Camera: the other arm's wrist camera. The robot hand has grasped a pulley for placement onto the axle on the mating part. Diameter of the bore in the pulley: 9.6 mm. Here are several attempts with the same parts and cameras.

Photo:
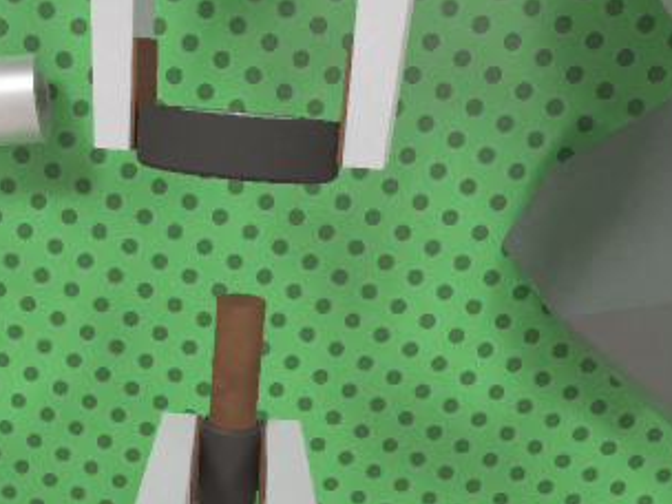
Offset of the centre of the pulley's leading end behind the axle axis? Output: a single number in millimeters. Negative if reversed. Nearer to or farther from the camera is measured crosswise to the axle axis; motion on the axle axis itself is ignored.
2.5
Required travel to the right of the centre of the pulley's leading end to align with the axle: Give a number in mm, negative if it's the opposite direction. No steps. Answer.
2.6
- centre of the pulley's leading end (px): (236, 170)

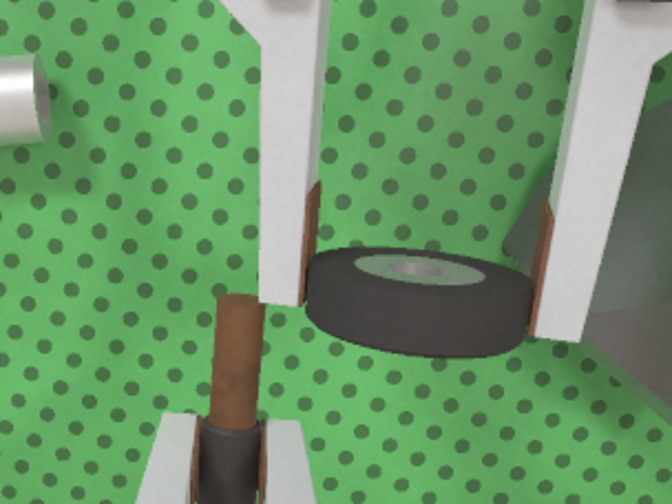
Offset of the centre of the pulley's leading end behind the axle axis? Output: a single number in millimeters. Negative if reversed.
-6.5
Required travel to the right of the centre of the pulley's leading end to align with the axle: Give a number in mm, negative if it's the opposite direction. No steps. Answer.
-28.8
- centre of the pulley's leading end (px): (411, 325)

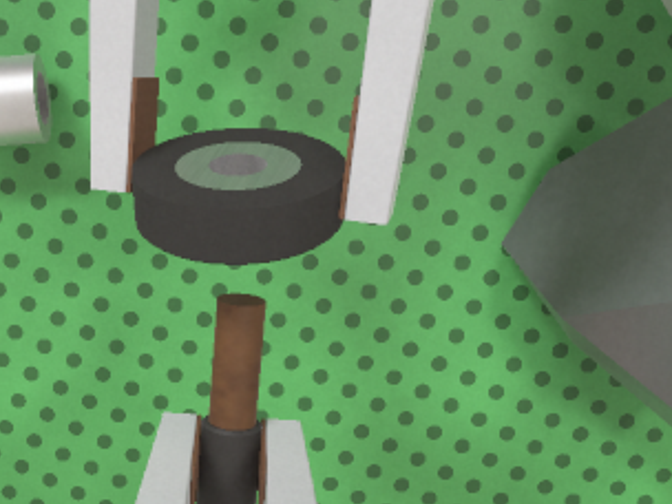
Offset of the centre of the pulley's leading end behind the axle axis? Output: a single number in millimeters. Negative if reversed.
-3.6
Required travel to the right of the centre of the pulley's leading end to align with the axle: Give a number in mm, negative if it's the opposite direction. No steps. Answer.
1.6
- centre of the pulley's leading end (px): (238, 218)

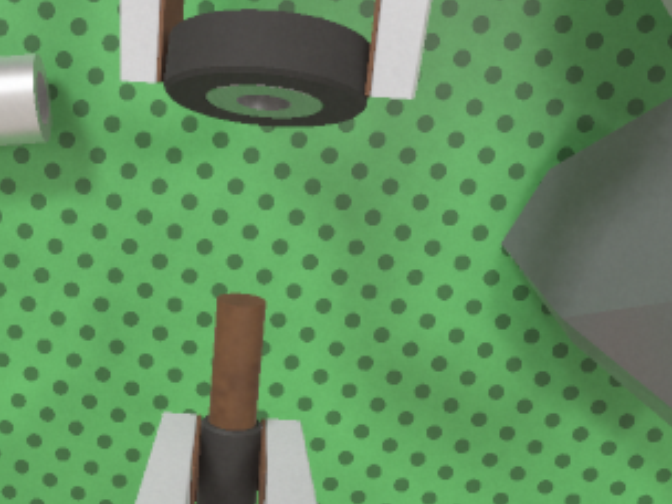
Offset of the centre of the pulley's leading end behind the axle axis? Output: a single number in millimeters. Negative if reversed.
5.2
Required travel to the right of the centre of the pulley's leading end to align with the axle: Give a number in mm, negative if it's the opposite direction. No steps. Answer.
-1.2
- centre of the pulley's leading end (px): (263, 102)

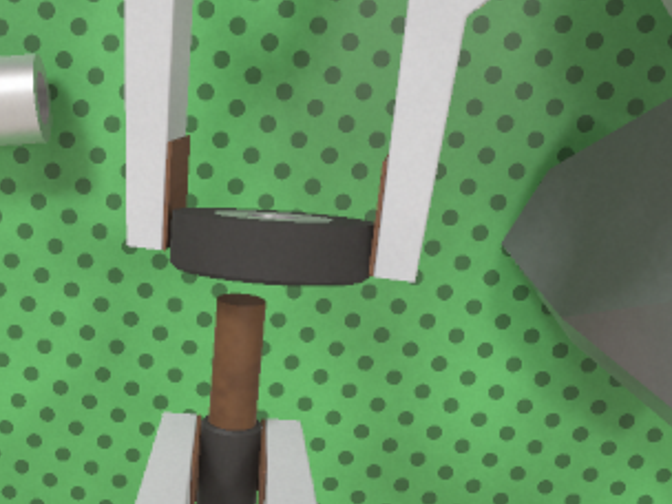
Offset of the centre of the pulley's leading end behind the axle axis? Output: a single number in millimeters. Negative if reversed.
-0.3
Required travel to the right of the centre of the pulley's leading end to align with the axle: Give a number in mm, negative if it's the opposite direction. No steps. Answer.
-4.4
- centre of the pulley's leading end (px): (268, 271)
